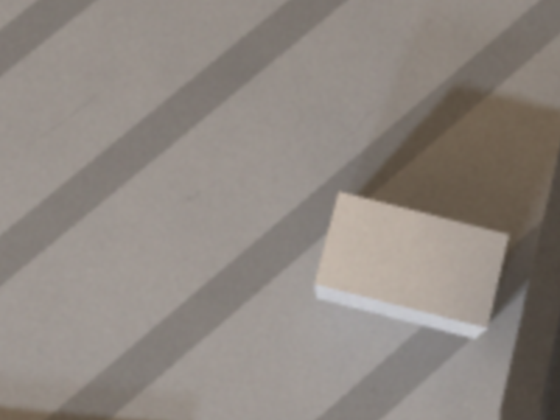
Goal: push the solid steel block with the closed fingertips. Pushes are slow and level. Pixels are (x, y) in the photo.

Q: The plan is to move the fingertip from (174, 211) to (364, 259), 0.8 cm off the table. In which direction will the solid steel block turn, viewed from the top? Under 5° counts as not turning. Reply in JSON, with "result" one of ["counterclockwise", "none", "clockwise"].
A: {"result": "none"}
